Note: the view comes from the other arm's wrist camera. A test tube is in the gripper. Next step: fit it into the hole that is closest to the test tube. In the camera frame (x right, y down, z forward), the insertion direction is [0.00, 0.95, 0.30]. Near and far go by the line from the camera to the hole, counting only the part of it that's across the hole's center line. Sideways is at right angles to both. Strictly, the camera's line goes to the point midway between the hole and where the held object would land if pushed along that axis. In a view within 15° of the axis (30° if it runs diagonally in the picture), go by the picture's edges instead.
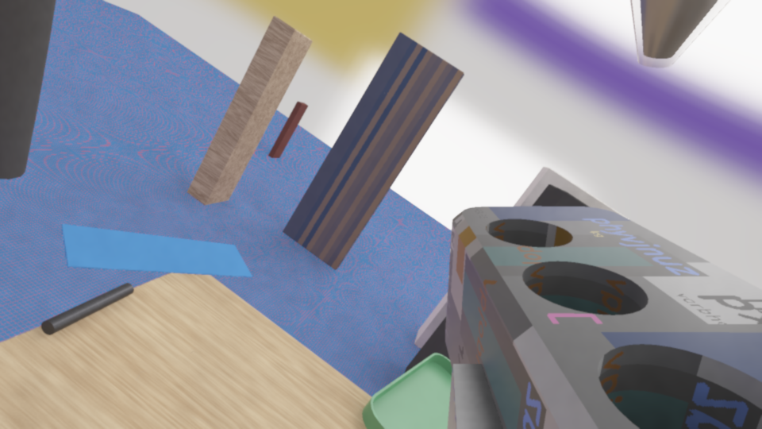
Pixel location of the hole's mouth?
(581, 284)
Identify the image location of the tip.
(655, 62)
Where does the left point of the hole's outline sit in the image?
(523, 271)
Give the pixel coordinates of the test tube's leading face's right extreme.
(672, 64)
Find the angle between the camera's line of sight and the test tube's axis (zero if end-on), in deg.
73°
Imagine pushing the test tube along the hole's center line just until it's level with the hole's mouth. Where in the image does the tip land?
(606, 309)
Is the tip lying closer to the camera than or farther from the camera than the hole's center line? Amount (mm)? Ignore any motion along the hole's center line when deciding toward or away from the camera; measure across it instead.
closer, 5.7 mm
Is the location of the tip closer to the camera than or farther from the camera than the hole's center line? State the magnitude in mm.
closer, 5.7 mm
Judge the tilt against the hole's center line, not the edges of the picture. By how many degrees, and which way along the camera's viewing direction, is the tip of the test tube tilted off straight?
20° away from the camera
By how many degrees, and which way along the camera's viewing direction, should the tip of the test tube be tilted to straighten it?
20° toward the camera
